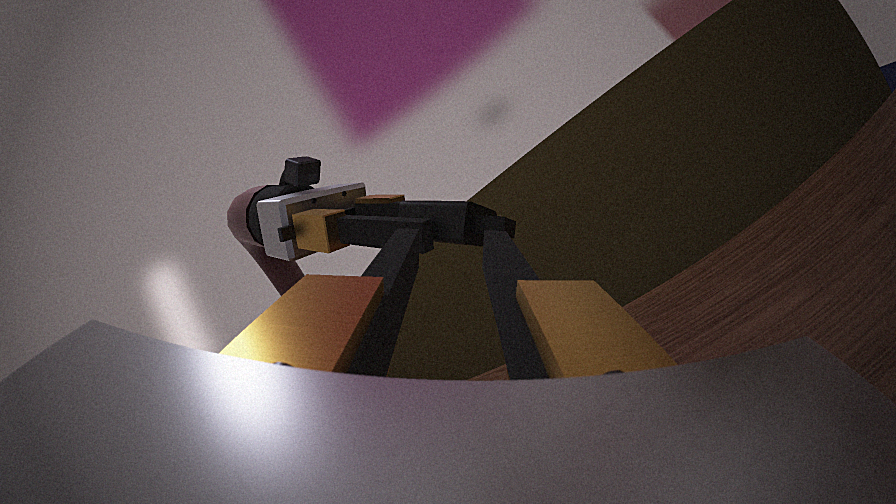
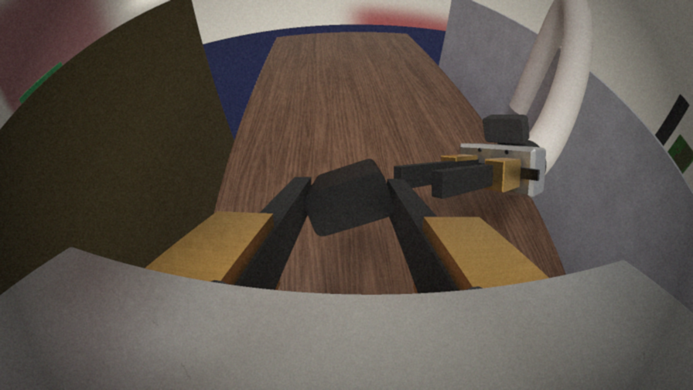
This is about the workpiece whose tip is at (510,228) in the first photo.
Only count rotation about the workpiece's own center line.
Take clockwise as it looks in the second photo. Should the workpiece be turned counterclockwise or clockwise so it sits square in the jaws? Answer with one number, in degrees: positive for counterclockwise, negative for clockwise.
-20
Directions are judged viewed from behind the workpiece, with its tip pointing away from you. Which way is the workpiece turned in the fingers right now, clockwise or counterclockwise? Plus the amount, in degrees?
20° counterclockwise
